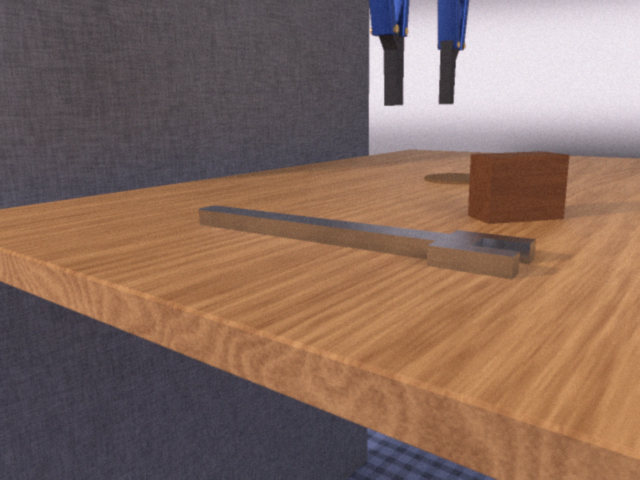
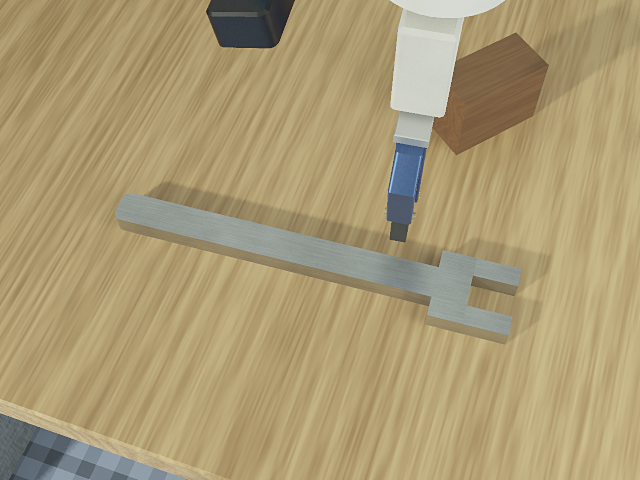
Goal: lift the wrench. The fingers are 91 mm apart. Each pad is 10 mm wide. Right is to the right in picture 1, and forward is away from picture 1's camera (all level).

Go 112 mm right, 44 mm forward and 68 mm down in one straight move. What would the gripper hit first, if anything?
The wooden block
